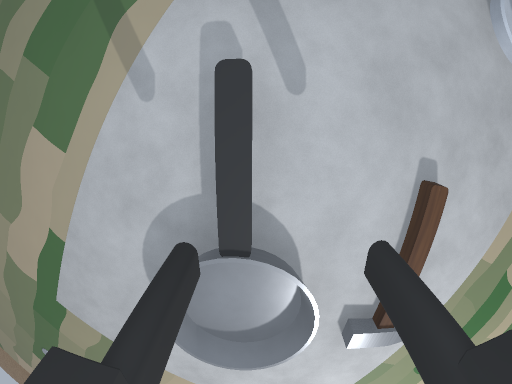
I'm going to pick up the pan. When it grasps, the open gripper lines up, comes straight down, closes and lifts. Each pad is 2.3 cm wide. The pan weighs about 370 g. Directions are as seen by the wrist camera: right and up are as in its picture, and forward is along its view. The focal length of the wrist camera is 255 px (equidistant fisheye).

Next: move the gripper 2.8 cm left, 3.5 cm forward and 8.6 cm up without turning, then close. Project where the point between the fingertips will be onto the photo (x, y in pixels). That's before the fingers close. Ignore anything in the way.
[233, 108]

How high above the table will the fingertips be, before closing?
2.0 cm

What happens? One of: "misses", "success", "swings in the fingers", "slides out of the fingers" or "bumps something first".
swings in the fingers
